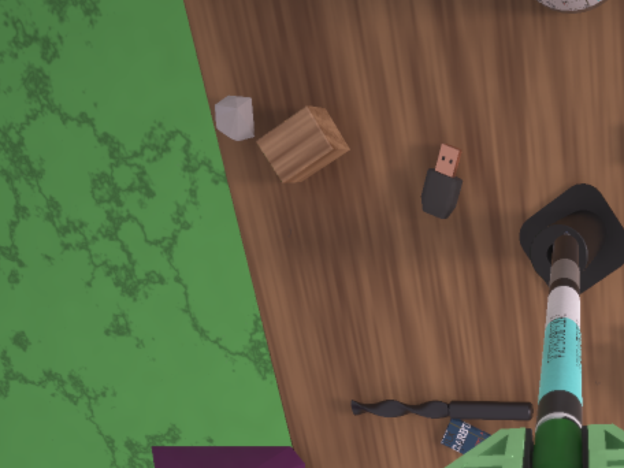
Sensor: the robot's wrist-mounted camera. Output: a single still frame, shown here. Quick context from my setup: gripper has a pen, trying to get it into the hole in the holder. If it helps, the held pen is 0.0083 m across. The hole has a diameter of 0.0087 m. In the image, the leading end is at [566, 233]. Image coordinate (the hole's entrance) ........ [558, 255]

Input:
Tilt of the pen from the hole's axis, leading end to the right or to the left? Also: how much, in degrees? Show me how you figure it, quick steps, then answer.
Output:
Leading end at [566, 233]
50 mm back along its center line: [564, 280]
If it were straight, that would be at [539, 251]
The difference has a component of 23.7 px to the right
At about 3.56 px/mm, that's 23.7 / 3.56 = 6.7 mm
Its tail end leans asin(6.7 / 50) = 8° that way, so its leading end points to the left
So: 8° left
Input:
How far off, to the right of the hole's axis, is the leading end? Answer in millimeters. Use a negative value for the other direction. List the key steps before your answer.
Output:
Leading end at [566, 233], hole at [558, 255]
Gap along the axis ≈ 6.7 mm
Pushed straight in, it lands at [569, 231]
Its miss has a component of 11.0 px to the right
Scale that way ≈ 2.78 px/mm
Offset = 11.0 / 2.78 = 4.0 mm
So: 4.0
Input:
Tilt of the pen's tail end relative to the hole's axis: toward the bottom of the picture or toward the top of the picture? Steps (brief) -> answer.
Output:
Leading end at [566, 233]
50 mm back along its center line: [564, 280]
If it were straight, that would be at [539, 251]
The difference has a component of 28.5 px toward the bottom of the picture
At about 3.68 px/mm, that's 28.5 / 3.68 = 7.7 mm
Its tail end leans asin(7.7 / 50) = 9° that way, so its leading end points toward the top of the picture
So: Down
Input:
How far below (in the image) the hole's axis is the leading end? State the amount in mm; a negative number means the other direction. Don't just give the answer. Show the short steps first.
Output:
Leading end at [566, 233], hole at [558, 255]
Gap along the axis ≈ 6.7 mm
Pushed straight in, it lands at [569, 231]
Its miss has a component of 24.0 px toward the top of the picture
Scale that way ≈ 2.9 px/mm
Offset = 24.0 / 2.9 = 8.3 mm
So: -8.3
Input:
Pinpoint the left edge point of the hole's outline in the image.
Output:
[546, 254]
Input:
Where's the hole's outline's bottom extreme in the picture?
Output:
[558, 267]
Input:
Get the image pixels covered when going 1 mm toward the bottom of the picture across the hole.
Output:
2.9
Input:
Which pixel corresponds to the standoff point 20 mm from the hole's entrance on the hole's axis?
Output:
[549, 263]
